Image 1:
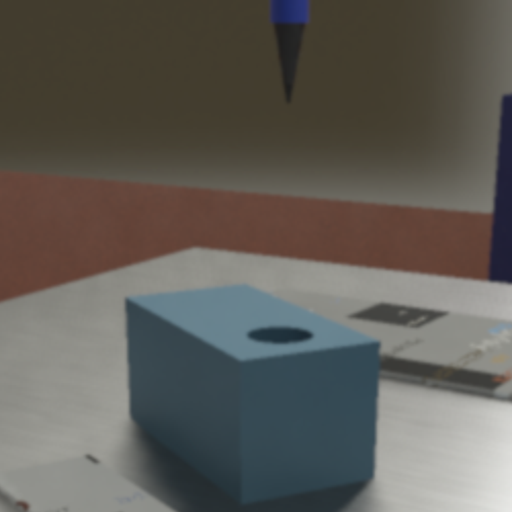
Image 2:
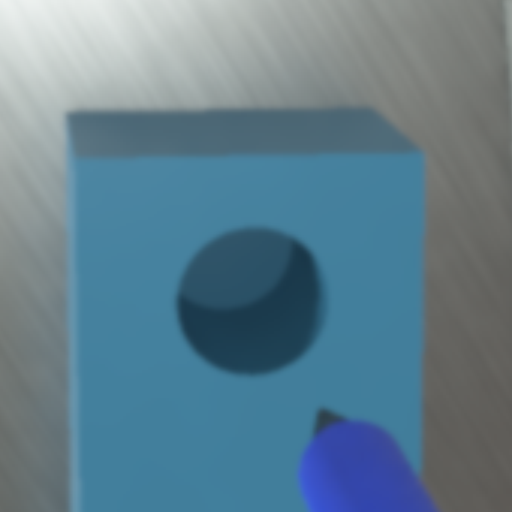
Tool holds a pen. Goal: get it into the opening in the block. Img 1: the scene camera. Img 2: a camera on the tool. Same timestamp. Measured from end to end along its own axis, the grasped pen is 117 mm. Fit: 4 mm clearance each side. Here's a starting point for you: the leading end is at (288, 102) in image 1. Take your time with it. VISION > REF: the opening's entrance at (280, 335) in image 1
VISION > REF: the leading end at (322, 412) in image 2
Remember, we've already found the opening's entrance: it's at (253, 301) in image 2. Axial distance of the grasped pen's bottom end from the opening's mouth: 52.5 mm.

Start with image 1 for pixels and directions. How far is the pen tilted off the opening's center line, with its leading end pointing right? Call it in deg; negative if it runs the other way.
0
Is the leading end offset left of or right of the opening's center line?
right
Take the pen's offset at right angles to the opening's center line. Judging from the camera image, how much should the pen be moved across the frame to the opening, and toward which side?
1.3 mm toward the left
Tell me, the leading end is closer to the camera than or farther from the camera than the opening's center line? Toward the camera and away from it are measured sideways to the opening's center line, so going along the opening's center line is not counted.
closer
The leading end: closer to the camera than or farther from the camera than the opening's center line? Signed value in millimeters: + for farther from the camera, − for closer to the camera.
-2.4
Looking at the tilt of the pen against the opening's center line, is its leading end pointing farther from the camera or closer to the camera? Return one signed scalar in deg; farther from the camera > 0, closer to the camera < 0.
0
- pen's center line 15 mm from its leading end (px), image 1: (289, 29)
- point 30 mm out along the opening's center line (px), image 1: (281, 206)
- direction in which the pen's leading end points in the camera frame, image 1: [0.00, 0.93, 0.37]
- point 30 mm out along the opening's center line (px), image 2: (288, 374)
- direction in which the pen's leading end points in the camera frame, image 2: [-0.23, -0.17, 0.96]
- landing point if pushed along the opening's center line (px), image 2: (252, 276)
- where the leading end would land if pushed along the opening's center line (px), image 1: (285, 337)
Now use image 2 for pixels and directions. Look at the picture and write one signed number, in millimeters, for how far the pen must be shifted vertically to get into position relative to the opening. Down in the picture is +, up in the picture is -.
+2.7 mm
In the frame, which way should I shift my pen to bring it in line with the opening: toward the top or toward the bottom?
bottom
